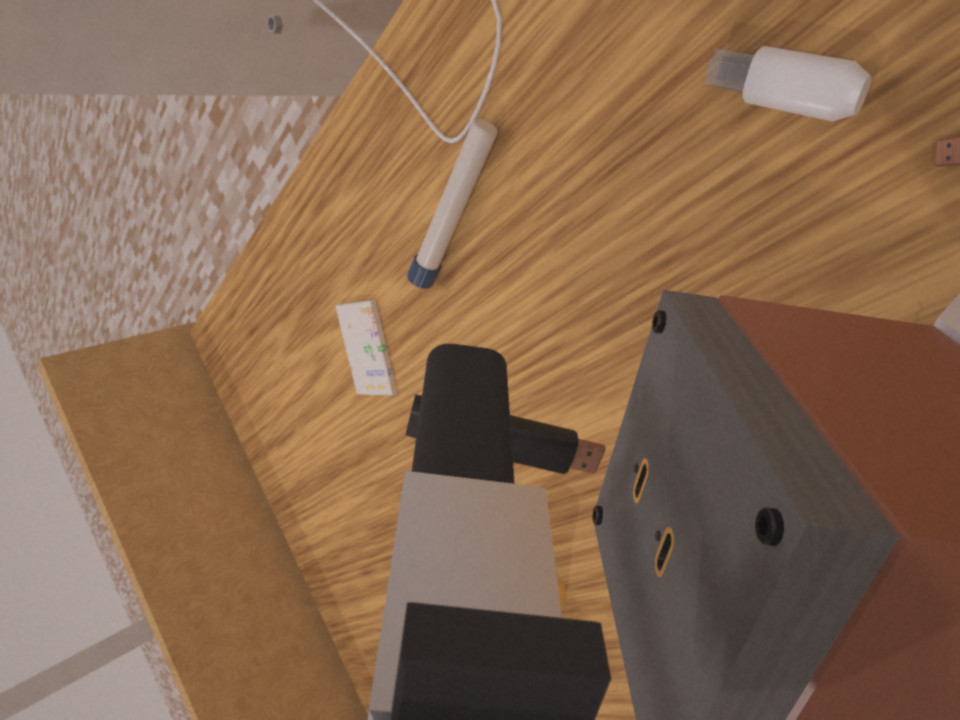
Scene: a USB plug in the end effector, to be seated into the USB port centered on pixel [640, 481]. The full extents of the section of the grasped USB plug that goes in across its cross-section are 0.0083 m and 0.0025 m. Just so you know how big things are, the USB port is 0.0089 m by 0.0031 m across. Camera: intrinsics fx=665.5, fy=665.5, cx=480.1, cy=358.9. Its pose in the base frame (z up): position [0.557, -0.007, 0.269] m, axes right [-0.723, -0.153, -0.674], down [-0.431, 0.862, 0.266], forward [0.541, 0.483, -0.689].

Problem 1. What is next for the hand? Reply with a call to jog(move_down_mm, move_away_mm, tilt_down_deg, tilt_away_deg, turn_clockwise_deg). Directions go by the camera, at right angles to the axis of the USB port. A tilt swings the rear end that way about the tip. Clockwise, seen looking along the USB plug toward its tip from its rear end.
jog(3.7, -10.0, 6, 1, -1)

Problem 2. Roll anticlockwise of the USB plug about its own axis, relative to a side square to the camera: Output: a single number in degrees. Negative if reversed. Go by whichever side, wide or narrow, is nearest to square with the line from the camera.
-35

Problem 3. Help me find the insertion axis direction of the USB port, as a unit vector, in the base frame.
[-0.73, 0.00, -0.68]

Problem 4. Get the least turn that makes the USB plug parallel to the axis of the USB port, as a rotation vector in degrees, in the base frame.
[-4, -3, 4]

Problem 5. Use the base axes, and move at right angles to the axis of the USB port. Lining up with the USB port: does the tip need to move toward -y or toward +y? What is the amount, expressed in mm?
-y, 3.1 mm
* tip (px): (599, 459)
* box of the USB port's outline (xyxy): [635, 463, 646, 498]
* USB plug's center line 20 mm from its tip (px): (518, 440)
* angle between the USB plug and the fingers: 93 deg
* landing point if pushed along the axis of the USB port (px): (628, 463)
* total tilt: 6 deg
